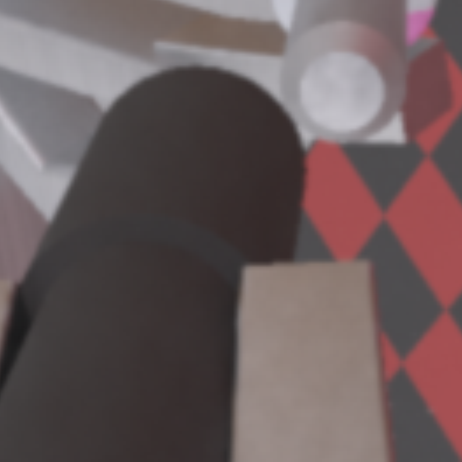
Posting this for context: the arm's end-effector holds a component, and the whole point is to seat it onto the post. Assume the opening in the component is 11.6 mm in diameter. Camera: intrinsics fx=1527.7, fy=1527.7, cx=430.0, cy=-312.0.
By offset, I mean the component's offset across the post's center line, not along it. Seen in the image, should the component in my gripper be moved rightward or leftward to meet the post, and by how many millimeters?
Rightward, 10.2 mm
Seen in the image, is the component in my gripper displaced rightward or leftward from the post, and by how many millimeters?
Leftward, 10.2 mm
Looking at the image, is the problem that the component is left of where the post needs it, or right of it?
It's left of it.
